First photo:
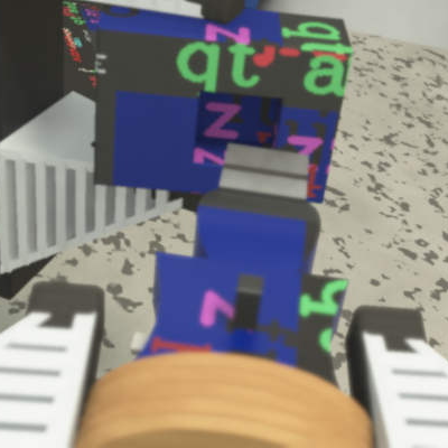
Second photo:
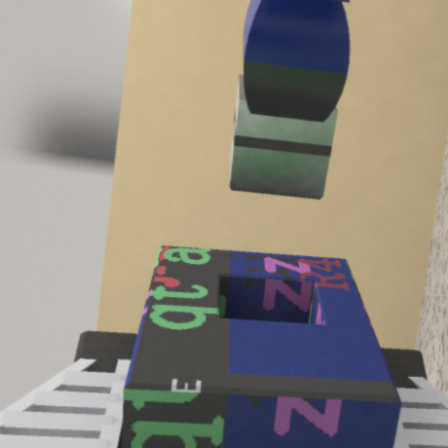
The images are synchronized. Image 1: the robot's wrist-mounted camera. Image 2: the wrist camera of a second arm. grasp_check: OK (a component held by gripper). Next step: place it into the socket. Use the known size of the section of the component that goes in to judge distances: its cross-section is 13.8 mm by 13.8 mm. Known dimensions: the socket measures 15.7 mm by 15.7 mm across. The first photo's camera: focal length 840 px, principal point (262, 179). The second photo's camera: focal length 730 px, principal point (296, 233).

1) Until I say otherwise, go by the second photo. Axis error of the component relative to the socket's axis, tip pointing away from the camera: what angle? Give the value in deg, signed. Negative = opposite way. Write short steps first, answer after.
Tip at (274, 178)
20 mm back along its center line: (292, 48)
If it were straight, that would be at (287, 45)
The difference has a component of 1.5 px toward the camera
At about 0.7 px/mm, that's 1.5 / 0.7 = 2.1 mm
Its rear end leans asin(2.1 / 20) = 6° that way, so its tip points away from the camera
=> 6
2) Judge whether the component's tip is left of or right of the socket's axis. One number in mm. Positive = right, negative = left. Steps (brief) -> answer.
Tip at (274, 178), socket at (270, 297)
Gap along the axis ≈ 18.1 mm
Pushed straight in, it lands at (263, 285)
Its miss has a component of 8.2 px left
Scale that way ≈ 6.26 px/mm
Offset = 8.2 / 6.26 = 1.3 mm
=> -1.3
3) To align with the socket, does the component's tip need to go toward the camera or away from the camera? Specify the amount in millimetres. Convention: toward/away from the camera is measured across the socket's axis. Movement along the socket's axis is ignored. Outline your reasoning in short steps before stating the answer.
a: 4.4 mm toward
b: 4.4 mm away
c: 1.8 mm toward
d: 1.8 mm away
The second photo: tip at (274, 178), socket at (270, 297)
The first photo: tip at (263, 180), socket at (236, 131)
Let g be the gap along the axis, d the offset away from the second photo's camera, and s the offset to the right in the second photo
s ≈ -1.3 mm
In the second photo it looks 18.3 mm out along the axis: 0.91 g + 0.42 d = 18.3
In the first photo it looks 4.6 mm across the axis (right is positive): 0.98 d - 0.21 s = 4.6
Solving: g = 18.1 mm, d = 4.4 mm
=> a
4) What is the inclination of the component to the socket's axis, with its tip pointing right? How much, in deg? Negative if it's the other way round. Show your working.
Tip at (274, 178)
20 mm back along its center line: (292, 48)
If it were straight, that would be at (287, 45)
The difference has a component of 4.6 px right
At about 6.97 px/mm, that's 4.6 / 6.97 = 0.7 mm
Its rear end leans asin(0.7 / 20) = 2° that way, so its tip points left
=> -2
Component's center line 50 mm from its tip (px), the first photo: (233, 400)
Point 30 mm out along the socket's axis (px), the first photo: (238, 222)
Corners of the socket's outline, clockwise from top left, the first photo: (199, 91), (282, 99), (271, 169), (192, 162)
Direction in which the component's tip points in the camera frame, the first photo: [0.08, -0.55, 0.83]
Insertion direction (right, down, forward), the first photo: [-0.03, -0.54, 0.84]
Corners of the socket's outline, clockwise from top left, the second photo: (220, 274), (314, 280), (325, 323), (219, 317)
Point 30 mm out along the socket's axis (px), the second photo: (290, 107)
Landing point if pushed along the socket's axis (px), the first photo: (260, 129)
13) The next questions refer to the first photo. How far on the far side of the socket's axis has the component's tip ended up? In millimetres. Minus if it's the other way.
-0.2
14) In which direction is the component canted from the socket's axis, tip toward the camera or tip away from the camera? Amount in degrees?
0°
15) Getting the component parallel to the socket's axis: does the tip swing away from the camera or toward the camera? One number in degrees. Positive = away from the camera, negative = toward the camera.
0
